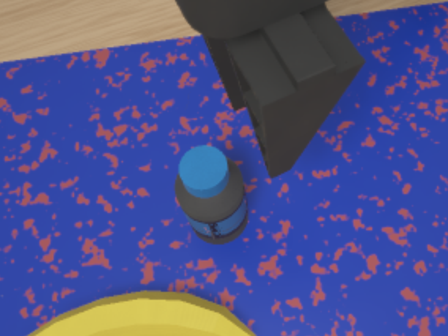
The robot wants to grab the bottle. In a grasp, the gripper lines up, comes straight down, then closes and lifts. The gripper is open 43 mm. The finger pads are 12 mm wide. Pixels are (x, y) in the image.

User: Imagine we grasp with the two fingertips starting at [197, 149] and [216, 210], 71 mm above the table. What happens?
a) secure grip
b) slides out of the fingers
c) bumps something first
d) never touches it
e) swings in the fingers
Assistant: a
